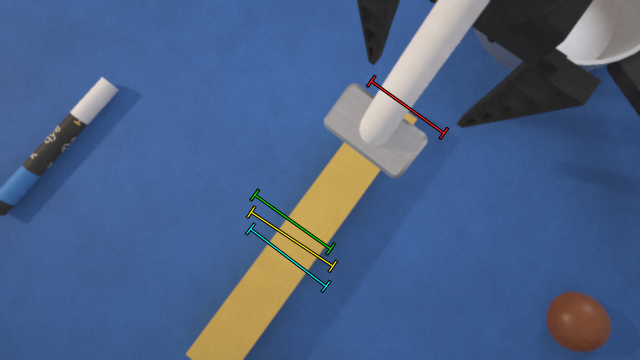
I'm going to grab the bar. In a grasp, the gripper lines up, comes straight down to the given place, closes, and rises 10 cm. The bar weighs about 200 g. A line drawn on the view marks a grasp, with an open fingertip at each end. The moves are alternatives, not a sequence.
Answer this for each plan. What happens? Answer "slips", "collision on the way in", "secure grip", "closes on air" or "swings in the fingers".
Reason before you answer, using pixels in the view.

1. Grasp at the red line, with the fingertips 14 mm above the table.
Open fingertips: (371, 81) and (443, 133)
Way in: clear.
Between the pads: nothing. They close 3 mm to the side of it.
Answer: closes on air

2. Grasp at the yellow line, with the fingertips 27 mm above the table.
Open fingertips: (251, 212) and (332, 266)
Way in: clear.
Between the pads: nothing. They close 3 mm short of it.
Answer: closes on air
